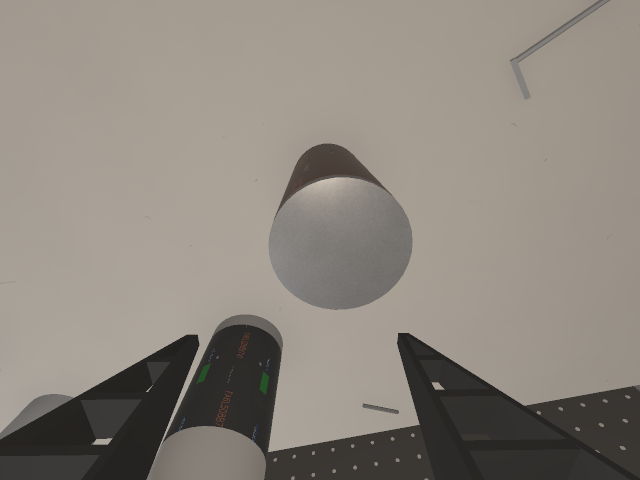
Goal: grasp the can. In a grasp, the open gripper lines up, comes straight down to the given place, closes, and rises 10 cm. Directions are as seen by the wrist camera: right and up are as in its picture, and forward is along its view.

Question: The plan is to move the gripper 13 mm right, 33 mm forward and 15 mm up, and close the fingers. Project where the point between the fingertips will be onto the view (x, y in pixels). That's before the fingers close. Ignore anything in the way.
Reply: [330, 284]

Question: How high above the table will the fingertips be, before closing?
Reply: 114 mm

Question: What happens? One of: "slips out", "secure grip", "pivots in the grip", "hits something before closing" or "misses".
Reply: slips out

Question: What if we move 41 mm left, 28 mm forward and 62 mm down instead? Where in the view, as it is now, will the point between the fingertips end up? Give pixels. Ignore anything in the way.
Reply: [211, 458]

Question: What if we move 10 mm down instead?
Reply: [298, 368]
